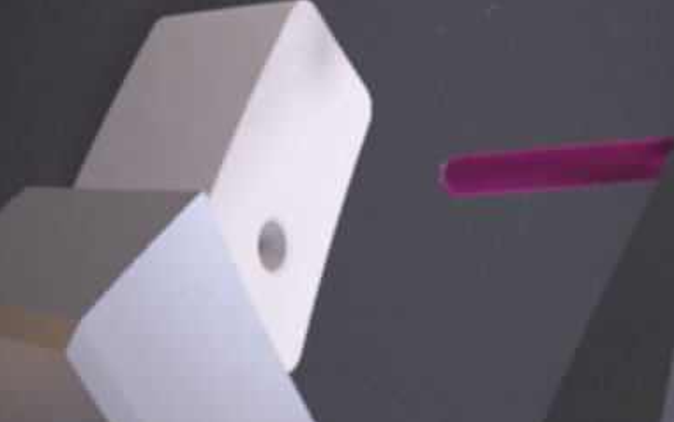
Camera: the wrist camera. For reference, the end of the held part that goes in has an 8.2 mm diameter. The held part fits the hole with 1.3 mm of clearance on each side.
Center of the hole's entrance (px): (275, 246)
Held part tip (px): (442, 177)
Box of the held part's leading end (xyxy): [438, 167, 447, 186]
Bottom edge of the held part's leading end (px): (443, 186)
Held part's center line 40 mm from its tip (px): (632, 162)
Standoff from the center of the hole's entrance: 39 mm
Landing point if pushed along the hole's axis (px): (291, 177)
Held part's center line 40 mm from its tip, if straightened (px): (634, 174)
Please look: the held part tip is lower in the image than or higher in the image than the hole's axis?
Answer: Higher
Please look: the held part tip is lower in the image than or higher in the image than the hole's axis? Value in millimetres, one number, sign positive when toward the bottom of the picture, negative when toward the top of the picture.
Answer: -15
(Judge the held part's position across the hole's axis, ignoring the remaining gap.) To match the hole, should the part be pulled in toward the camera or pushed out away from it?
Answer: Pulled in
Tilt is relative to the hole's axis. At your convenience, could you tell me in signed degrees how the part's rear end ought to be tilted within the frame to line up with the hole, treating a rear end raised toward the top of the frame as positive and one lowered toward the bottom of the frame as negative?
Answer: -3°
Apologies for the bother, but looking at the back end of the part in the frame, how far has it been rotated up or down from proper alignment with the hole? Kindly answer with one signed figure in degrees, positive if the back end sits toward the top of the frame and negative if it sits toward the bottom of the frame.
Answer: +3°
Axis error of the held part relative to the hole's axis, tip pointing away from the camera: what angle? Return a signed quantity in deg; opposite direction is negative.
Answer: 2
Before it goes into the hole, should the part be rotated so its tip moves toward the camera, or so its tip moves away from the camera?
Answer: It should be rotated so its tip moves toward the camera.
